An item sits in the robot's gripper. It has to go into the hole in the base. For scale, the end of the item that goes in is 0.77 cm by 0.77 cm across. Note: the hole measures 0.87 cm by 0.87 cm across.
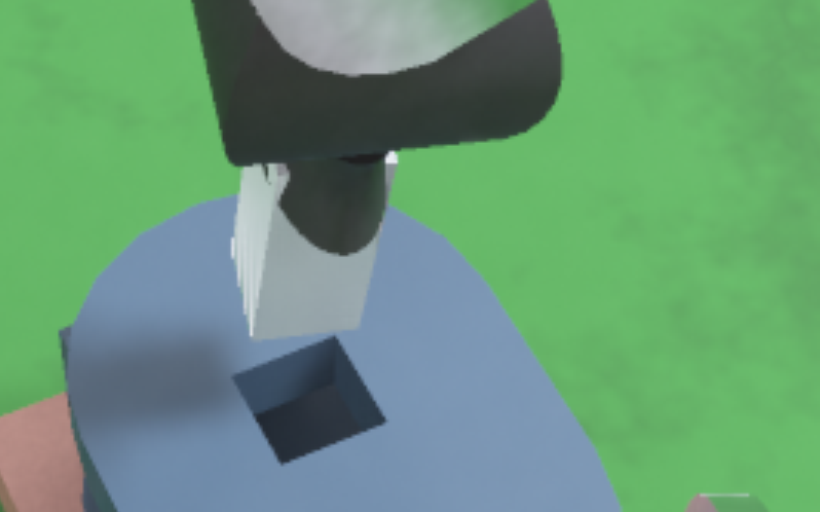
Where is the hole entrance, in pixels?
[308, 399]
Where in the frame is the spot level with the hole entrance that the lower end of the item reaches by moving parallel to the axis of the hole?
[293, 373]
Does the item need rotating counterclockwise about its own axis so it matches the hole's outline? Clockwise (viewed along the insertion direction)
yes
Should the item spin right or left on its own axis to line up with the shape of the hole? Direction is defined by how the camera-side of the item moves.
right
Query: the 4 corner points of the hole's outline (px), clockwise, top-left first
[230, 376], [335, 335], [387, 422], [280, 465]
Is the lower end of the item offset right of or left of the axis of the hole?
left
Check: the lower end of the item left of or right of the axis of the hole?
left
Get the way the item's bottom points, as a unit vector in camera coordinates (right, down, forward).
[-0.06, 0.49, 0.87]
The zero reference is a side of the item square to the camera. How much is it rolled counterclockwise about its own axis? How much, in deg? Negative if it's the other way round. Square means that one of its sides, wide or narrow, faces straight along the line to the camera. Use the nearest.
+20
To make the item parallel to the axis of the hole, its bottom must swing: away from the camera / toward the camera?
toward
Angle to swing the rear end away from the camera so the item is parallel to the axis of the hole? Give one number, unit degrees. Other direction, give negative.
+3
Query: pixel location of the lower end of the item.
[294, 291]
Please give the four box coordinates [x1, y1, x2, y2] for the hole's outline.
[230, 335, 387, 465]
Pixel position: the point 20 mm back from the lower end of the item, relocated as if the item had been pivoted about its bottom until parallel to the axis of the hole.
[296, 104]
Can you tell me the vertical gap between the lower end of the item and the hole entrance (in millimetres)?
10.3 mm
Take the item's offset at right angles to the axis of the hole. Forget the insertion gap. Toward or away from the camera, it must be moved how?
Toward the camera
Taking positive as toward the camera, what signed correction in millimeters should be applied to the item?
+2.2 mm
